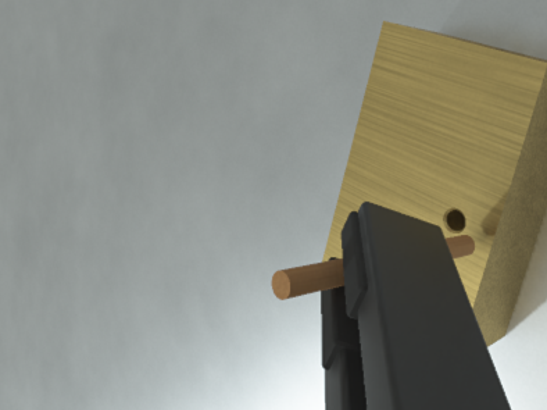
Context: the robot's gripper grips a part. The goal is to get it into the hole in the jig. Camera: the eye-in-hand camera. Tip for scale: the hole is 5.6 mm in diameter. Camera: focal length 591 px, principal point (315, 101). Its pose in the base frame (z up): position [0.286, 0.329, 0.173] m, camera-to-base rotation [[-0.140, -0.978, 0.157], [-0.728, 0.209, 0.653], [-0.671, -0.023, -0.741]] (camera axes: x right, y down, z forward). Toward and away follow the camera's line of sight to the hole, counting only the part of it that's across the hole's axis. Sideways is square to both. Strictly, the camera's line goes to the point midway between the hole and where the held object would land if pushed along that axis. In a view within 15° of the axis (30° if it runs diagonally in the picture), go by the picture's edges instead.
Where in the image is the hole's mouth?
(454, 220)

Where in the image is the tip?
(466, 244)

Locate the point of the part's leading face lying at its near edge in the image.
(474, 242)

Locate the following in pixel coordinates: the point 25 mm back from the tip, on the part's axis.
(405, 258)

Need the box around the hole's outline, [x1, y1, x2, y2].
[445, 210, 463, 231]

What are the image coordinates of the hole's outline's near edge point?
(463, 218)

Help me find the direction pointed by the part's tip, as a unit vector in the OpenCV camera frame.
[0.71, 0.05, 0.70]

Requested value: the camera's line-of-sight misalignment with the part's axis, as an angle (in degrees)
33

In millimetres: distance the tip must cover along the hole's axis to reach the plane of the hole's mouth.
5 mm

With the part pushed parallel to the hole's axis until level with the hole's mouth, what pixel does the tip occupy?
(475, 241)

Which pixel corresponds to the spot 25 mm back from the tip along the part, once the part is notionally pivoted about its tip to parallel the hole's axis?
(411, 262)

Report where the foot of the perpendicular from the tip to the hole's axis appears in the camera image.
(444, 223)

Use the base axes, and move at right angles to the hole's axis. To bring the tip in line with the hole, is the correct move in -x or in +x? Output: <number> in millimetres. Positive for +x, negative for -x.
6

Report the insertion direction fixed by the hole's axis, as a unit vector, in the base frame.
[0.00, 0.00, -1.00]

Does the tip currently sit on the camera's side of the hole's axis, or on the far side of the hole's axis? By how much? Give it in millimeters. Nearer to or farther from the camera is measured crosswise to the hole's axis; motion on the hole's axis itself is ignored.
4 mm to the camera's side

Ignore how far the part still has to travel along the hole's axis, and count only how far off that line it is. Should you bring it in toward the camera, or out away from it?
Out away from it

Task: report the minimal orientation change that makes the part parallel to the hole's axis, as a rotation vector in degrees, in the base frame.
[3, -2, 0]

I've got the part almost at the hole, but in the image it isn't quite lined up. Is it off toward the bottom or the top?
bottom

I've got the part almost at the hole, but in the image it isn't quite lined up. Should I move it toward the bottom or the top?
top

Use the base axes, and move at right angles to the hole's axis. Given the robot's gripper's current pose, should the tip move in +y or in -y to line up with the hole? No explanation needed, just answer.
+y

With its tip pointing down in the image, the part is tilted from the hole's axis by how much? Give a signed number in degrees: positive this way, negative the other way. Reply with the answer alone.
3

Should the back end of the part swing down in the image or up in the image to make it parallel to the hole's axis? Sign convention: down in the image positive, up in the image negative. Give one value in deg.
3

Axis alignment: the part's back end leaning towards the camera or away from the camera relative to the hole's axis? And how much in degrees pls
3° away

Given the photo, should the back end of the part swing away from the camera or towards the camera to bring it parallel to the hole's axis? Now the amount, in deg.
3° towards
